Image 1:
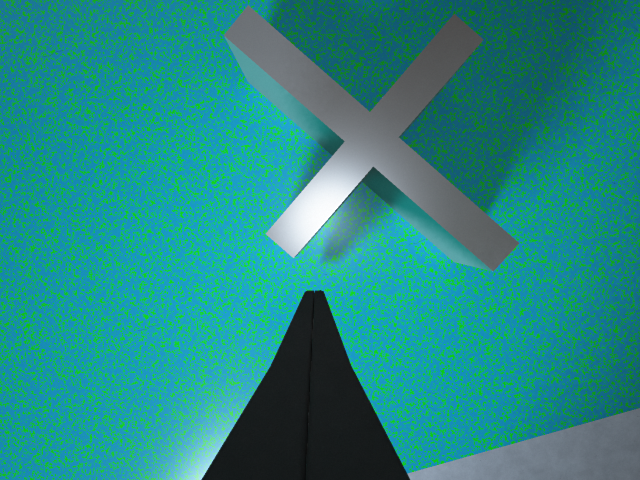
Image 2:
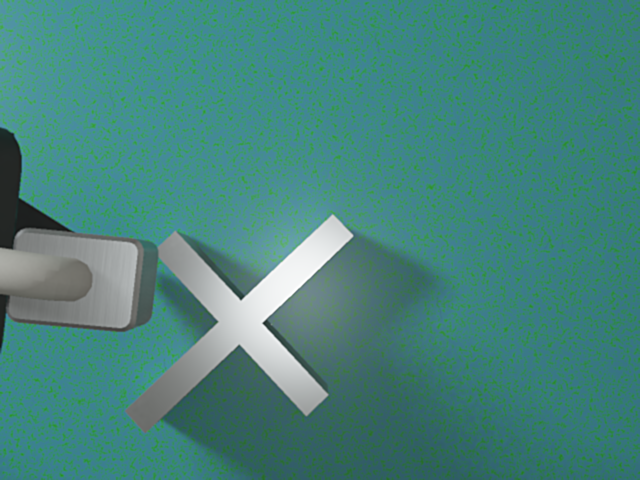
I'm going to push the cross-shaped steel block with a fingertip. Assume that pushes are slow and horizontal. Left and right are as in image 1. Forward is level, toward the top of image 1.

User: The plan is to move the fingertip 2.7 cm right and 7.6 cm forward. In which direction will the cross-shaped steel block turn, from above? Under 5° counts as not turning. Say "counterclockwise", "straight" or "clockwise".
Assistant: straight

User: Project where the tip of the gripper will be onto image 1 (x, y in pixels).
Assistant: [368, 141]

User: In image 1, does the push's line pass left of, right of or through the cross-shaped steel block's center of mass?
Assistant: Through it
